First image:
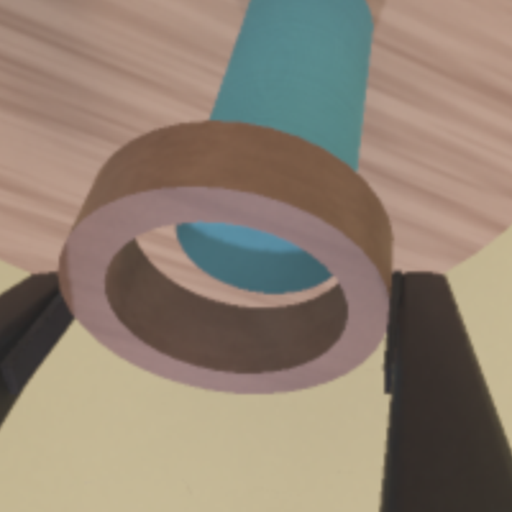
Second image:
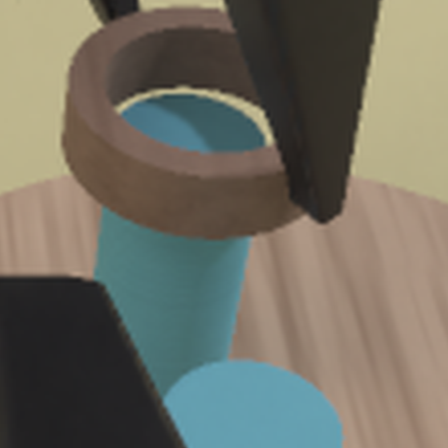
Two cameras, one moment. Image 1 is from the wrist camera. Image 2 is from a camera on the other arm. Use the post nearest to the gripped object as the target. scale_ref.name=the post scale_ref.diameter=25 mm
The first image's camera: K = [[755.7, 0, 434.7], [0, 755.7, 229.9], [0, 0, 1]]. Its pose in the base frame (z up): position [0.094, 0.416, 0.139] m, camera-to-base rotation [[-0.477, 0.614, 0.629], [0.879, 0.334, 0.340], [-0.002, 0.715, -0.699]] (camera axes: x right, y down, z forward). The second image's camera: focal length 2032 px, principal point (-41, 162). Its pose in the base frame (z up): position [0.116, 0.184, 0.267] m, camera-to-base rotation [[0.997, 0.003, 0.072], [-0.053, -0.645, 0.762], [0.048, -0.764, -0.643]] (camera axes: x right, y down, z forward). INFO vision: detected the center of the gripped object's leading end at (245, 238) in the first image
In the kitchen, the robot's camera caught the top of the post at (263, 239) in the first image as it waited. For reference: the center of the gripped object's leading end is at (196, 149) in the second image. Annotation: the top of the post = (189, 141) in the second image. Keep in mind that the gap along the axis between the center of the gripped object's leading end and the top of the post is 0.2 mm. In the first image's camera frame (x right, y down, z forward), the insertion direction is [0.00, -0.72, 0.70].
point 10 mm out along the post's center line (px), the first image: (251, 292)
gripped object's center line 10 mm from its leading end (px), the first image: (232, 291)
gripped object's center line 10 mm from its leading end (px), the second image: (204, 100)
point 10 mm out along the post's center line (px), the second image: (197, 92)
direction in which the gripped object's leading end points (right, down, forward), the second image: [-0.05, 0.76, 0.64]
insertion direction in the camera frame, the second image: [-0.05, 0.76, 0.64]
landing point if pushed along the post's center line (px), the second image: (196, 151)
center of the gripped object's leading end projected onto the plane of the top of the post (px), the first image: (245, 237)
